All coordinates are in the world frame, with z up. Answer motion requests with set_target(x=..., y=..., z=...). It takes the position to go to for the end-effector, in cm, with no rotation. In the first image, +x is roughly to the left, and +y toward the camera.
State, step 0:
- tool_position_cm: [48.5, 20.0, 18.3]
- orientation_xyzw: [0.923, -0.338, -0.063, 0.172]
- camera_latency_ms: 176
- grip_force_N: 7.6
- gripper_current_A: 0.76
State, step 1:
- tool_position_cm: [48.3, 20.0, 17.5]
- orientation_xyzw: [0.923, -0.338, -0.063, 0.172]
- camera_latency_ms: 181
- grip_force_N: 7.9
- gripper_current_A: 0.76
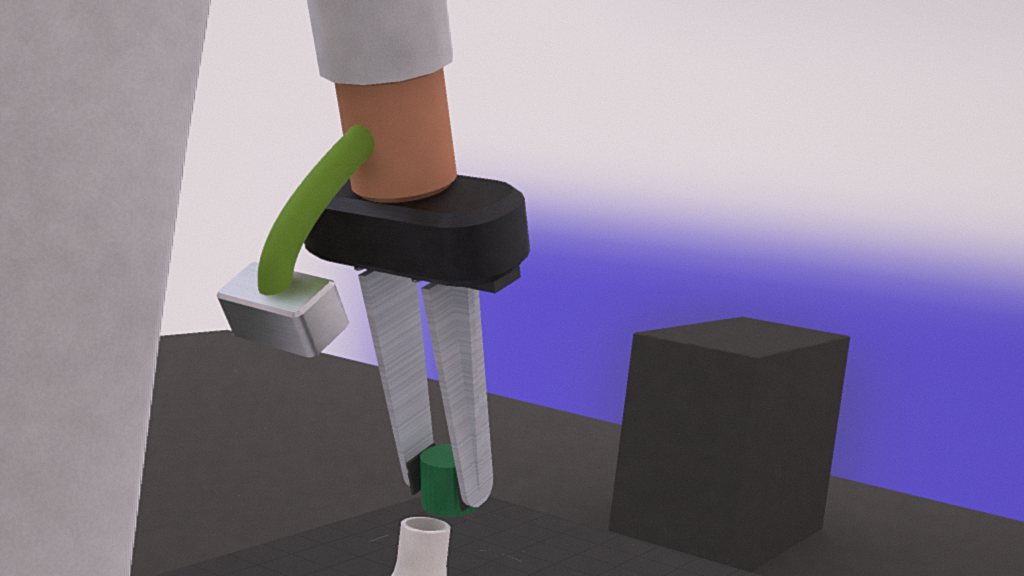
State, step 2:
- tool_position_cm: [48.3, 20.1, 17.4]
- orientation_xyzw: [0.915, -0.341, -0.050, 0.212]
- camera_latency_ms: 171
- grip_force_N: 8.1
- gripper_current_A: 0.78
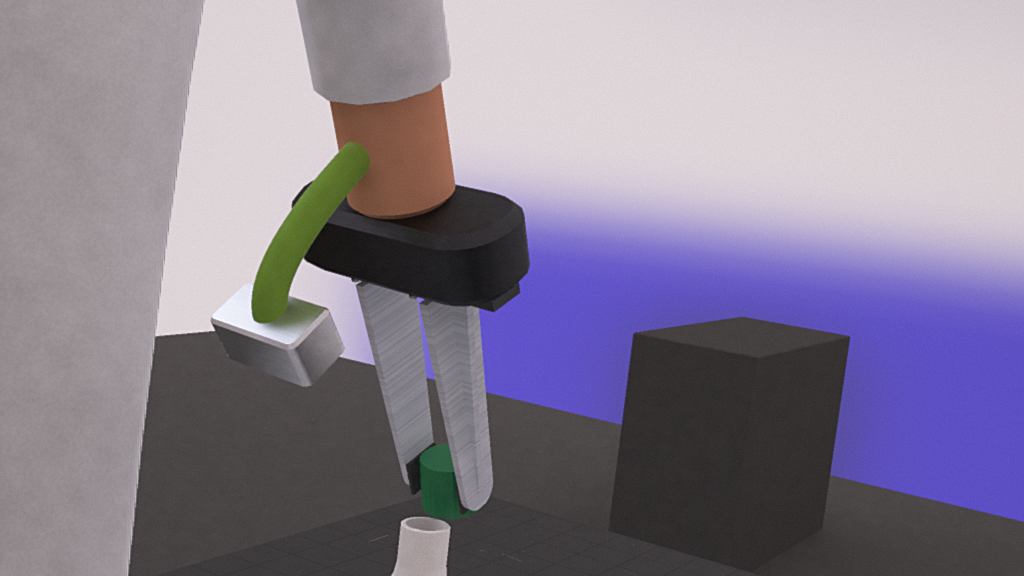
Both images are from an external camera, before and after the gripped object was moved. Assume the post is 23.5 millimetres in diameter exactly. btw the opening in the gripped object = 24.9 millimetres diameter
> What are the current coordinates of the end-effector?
[48.3, 20.1, 17.4]
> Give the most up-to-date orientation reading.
[0.915, -0.341, -0.050, 0.212]
